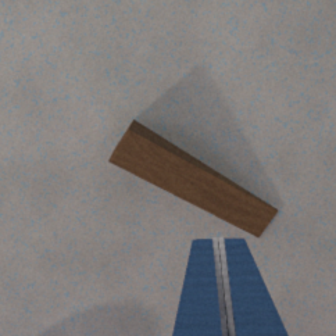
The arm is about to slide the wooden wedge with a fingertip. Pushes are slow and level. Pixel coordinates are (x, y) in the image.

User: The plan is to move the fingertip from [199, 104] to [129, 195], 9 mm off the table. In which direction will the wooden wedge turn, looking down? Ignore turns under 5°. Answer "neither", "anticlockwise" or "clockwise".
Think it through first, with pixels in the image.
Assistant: In the image, it goes mostly down.
The center of mass is at [177, 171].
The push's line passes left of the center of mass.
Pushing down, left of the center of mass, turns it counterclockwise.
Answer: anticlockwise
